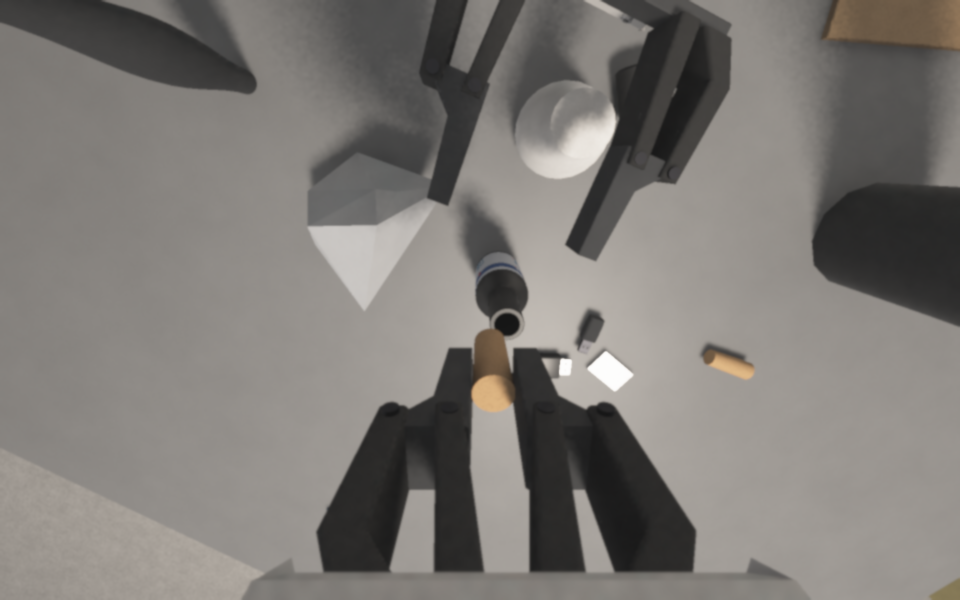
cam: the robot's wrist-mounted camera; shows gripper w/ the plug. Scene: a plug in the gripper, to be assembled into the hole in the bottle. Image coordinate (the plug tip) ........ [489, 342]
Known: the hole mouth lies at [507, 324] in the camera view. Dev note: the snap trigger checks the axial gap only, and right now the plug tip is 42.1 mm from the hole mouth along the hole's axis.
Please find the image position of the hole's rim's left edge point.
[494, 326]
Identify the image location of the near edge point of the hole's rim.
[505, 312]
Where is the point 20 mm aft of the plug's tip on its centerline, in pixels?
[491, 367]
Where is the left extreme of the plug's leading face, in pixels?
[474, 344]
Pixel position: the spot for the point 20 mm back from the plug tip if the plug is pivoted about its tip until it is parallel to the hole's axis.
[491, 365]
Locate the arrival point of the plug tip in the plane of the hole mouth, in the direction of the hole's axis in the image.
[487, 307]
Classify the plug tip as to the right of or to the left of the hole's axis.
Left
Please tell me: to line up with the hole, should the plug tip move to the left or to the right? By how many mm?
9 mm right
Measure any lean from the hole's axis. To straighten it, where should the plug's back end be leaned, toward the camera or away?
It should be leaned toward the camera.
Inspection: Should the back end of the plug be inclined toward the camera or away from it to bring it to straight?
The back end should be inclined 2° toward the camera.
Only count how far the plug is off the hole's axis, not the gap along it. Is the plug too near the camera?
Yes
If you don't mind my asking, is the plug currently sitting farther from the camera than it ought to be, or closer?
closer
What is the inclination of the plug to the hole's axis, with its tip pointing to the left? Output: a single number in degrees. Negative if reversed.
0
